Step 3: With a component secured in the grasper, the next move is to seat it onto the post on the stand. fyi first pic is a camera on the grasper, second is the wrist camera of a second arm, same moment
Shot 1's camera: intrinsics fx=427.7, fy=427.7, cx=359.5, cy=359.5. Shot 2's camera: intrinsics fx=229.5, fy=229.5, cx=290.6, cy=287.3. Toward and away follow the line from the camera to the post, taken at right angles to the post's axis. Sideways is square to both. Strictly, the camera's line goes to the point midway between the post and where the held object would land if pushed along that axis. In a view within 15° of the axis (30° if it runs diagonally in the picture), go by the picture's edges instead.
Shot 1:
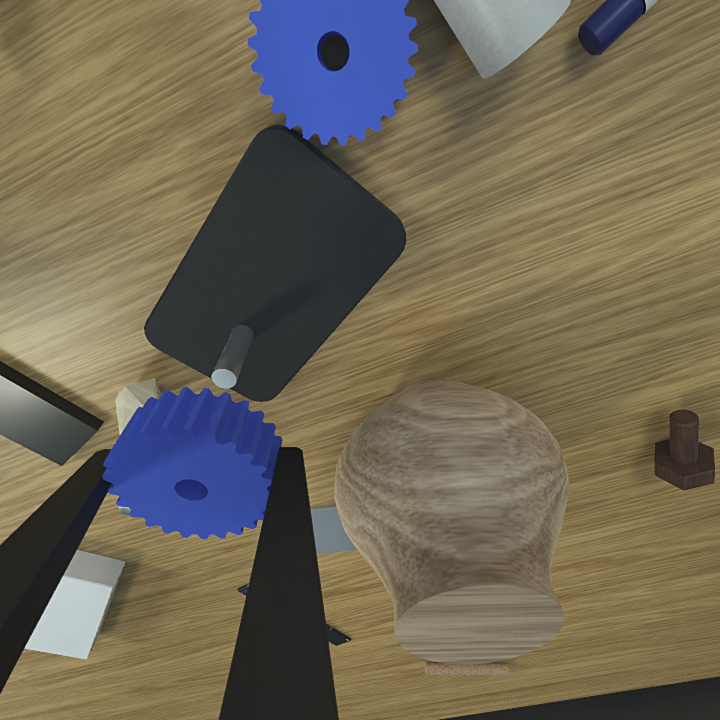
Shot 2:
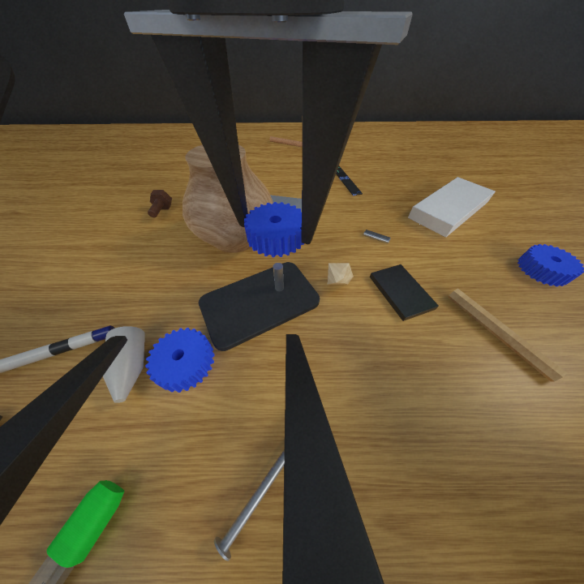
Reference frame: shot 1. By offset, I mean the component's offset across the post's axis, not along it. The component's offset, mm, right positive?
3.3 mm
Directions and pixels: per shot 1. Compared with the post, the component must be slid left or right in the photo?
Left
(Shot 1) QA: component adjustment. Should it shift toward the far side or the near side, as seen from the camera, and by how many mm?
Near side, 3.1 mm
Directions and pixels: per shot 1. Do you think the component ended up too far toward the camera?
No
